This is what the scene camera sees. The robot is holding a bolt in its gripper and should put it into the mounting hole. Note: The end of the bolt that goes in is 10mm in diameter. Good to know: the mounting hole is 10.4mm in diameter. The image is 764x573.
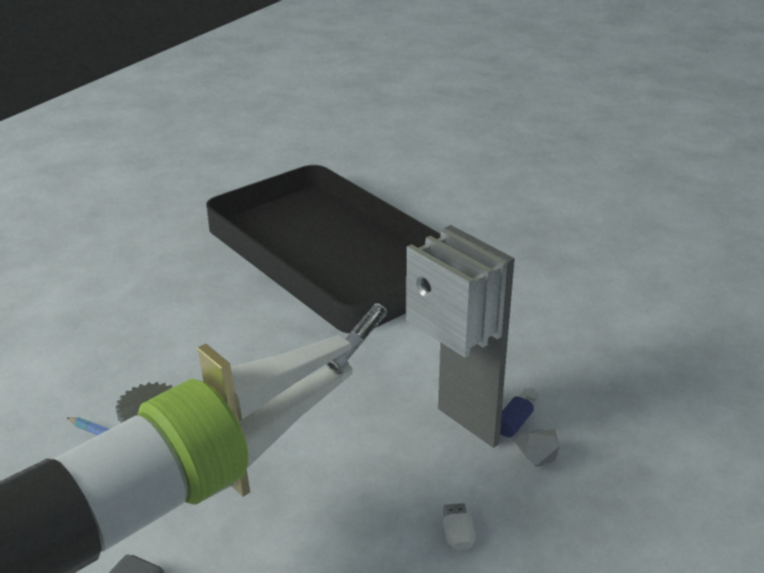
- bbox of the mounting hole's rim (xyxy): [418, 279, 429, 294]
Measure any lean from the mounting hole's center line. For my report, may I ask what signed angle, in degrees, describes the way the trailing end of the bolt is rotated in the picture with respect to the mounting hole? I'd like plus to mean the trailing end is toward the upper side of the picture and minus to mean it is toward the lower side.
-21°
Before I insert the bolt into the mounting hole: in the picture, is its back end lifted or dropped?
Dropped
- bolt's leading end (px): [380, 308]
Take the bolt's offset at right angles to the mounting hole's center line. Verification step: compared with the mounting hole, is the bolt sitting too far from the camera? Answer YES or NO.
NO
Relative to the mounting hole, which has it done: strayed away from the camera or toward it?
toward
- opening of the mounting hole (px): [423, 286]
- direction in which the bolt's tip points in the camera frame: [0.58, -0.67, 0.47]
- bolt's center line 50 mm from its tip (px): [332, 366]
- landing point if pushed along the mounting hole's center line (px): [427, 285]
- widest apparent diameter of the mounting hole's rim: 16 px
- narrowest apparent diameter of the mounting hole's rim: 9 px
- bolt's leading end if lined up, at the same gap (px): [377, 309]
